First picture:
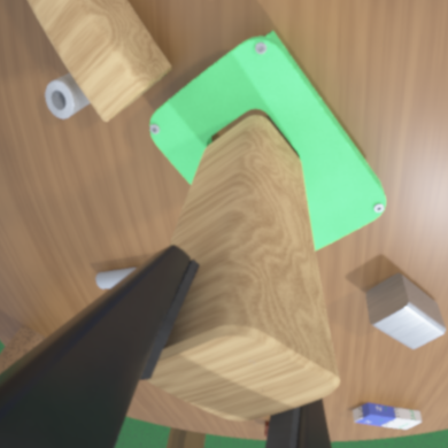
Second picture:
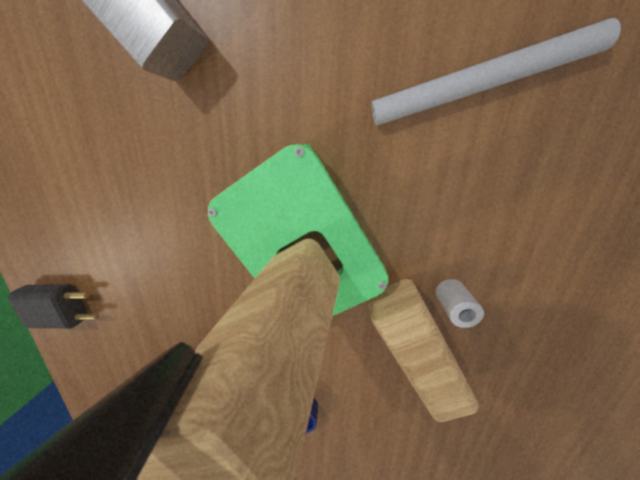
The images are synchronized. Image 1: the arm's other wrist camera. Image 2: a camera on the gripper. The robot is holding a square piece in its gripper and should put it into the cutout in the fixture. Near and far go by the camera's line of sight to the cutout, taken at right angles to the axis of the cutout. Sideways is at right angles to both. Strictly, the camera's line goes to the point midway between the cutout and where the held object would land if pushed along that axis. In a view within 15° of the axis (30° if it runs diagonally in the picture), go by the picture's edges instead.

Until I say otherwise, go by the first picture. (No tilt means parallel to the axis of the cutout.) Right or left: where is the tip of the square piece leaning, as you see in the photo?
left
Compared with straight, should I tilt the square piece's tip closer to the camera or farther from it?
Closer to the camera.
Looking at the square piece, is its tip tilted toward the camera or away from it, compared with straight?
away
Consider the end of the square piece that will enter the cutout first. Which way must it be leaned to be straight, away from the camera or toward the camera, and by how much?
Toward the camera, 2.9°
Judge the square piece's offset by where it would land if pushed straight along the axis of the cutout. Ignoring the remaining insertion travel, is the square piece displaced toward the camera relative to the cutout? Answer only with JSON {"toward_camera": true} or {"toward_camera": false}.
{"toward_camera": true}
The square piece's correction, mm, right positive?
-1 mm
